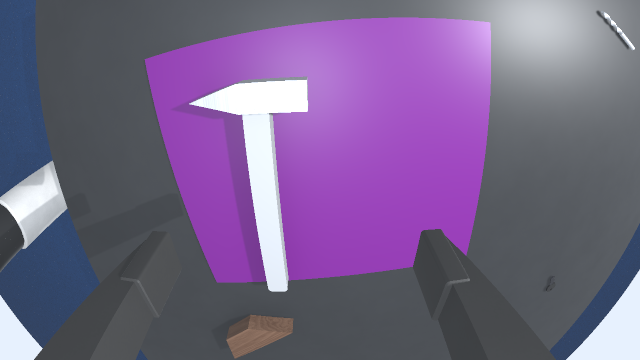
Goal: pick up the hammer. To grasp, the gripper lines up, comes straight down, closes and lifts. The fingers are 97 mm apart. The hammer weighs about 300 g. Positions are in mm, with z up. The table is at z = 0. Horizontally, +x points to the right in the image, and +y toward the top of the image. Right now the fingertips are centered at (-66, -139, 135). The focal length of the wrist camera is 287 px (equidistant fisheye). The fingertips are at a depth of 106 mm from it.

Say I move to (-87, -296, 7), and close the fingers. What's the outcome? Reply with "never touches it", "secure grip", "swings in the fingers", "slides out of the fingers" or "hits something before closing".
swings in the fingers

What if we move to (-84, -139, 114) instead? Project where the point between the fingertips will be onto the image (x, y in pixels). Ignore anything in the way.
(255, 222)

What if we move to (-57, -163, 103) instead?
(316, 249)

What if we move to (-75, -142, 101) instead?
(277, 213)

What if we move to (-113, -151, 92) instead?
(213, 216)
